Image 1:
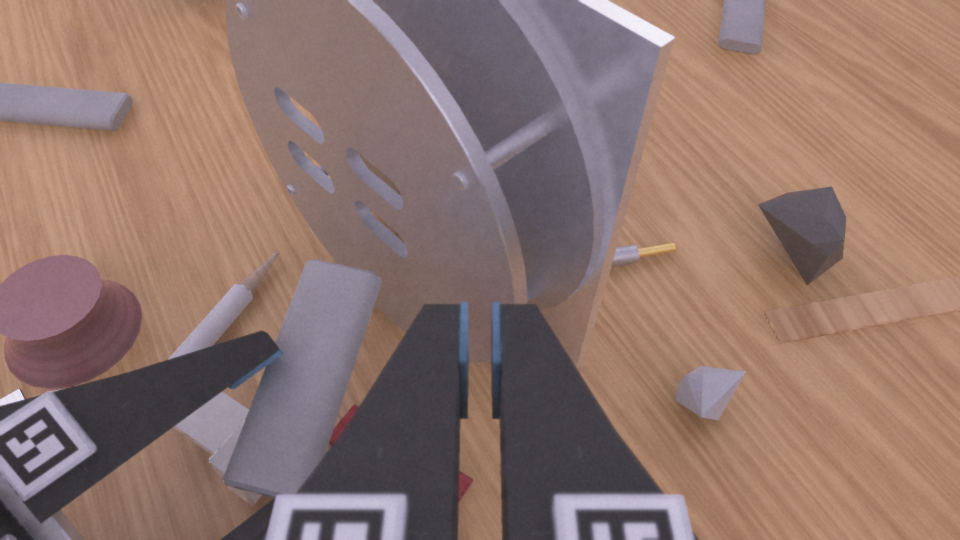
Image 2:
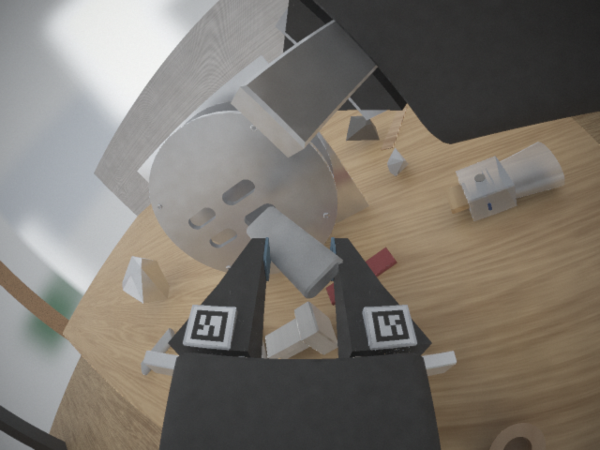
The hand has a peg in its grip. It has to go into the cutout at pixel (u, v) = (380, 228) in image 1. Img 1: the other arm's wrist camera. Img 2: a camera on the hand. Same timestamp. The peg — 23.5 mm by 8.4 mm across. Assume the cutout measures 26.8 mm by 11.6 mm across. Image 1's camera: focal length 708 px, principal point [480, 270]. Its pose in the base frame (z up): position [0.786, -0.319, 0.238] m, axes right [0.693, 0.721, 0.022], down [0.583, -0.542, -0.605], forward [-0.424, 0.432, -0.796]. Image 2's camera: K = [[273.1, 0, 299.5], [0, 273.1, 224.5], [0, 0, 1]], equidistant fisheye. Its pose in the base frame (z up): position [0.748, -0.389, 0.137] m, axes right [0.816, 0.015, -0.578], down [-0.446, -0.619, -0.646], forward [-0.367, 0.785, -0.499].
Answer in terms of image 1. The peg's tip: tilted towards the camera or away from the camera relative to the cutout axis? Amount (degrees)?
away, 10 degrees

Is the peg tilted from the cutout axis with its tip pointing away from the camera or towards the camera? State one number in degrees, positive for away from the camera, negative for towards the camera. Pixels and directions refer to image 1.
10

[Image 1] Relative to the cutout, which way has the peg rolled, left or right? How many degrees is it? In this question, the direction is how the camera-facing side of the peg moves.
right, 5 degrees

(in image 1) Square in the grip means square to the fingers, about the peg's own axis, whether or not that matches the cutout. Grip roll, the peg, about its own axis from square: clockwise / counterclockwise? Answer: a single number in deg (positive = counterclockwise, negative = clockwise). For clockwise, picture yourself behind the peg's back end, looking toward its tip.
33

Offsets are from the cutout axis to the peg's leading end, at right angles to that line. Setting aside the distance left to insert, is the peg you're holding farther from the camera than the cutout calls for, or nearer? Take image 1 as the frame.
Nearer

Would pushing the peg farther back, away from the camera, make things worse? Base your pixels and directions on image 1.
No

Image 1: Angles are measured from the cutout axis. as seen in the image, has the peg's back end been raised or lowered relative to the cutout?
it's been lowered.
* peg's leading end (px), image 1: [344, 269]
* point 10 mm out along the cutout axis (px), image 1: [356, 245]
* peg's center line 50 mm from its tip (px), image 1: [286, 433]
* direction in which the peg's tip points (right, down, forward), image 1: [0.23, -0.88, 0.42]
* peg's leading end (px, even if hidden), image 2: [260, 220]
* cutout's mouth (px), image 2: [260, 215]
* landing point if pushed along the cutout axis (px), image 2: [264, 201]
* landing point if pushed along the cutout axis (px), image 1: [399, 232]

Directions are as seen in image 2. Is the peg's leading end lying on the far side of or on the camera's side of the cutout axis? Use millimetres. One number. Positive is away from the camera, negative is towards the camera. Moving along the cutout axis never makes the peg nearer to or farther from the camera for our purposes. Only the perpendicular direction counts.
-12.3
